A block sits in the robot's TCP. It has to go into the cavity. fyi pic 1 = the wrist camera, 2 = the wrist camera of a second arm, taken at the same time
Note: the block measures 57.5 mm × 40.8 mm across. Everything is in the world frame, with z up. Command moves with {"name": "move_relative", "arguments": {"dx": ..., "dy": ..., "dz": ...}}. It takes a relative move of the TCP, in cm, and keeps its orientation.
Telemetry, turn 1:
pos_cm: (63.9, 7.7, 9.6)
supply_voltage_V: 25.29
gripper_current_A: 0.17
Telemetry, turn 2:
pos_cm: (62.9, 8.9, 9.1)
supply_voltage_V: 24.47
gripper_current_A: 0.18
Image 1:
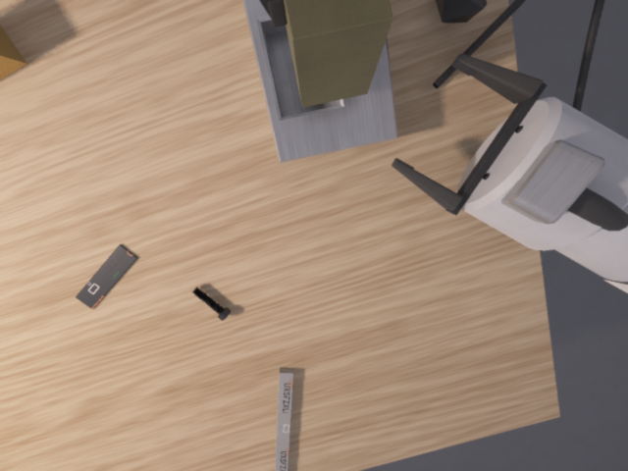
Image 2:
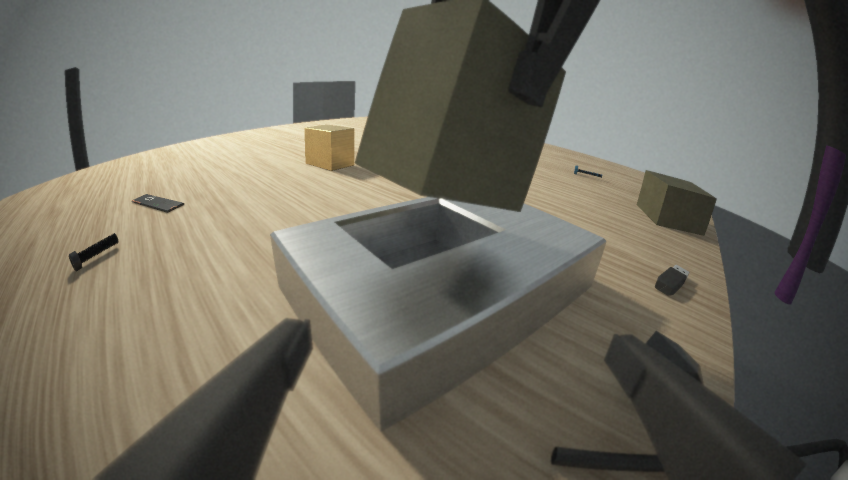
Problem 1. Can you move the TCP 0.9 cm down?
{"name": "move_relative", "arguments": {"dx": 0.0, "dy": 0.0, "dz": -0.9}}
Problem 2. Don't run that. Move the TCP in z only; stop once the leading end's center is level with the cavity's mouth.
{"name": "move_relative", "arguments": {"dx": 0.0, "dy": 0.0, "dz": -2.3}}
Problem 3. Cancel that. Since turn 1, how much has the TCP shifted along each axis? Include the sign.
(-1.0, 1.2, -0.5)
